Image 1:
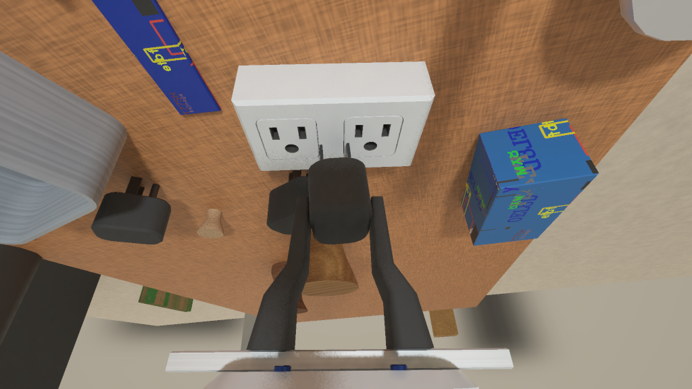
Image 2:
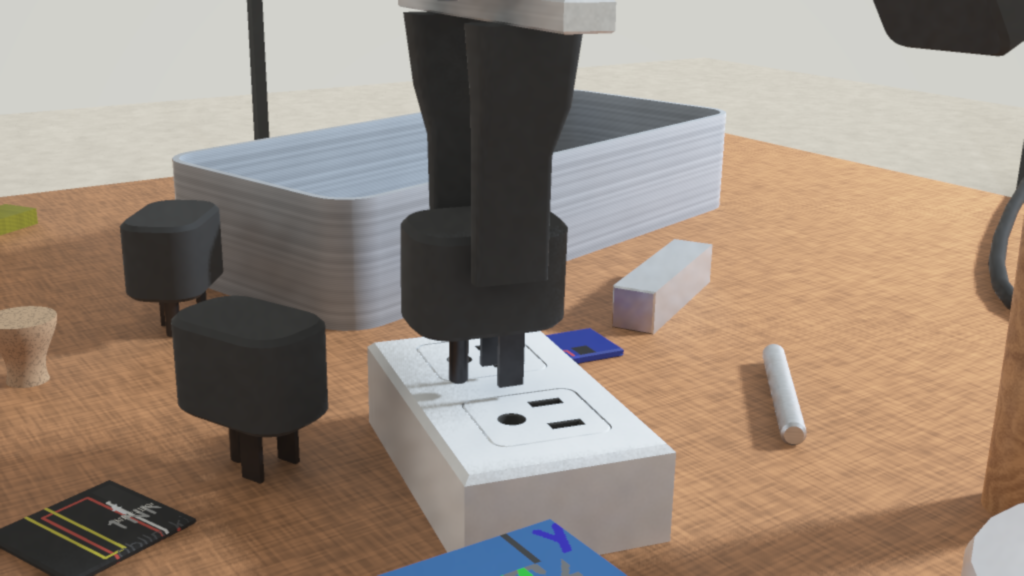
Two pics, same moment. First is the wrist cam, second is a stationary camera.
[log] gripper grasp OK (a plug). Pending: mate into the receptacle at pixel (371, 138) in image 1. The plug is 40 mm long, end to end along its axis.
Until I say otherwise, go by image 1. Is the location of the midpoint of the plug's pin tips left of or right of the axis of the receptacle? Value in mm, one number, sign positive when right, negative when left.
-18.6
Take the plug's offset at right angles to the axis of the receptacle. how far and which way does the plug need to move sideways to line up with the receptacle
18.6 mm right
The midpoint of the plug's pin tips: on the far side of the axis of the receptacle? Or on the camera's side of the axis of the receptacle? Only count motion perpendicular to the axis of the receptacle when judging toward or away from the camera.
far side
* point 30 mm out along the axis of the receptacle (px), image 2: (538, 293)
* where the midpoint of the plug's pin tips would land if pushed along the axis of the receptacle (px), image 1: (334, 148)
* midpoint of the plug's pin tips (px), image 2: (481, 377)
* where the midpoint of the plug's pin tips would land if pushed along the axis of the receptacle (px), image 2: (481, 390)
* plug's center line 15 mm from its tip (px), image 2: (482, 320)
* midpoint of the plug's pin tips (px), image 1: (334, 154)
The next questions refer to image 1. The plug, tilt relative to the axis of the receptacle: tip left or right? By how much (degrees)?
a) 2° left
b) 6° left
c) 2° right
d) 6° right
a
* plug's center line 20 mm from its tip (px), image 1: (337, 188)
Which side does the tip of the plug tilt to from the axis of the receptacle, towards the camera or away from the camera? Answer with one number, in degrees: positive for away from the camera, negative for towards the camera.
0
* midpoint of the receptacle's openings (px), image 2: (535, 415)
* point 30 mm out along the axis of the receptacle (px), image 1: (378, 191)
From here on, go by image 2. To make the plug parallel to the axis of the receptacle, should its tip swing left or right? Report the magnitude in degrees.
1° right
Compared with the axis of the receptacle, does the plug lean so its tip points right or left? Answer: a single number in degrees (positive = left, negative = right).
1
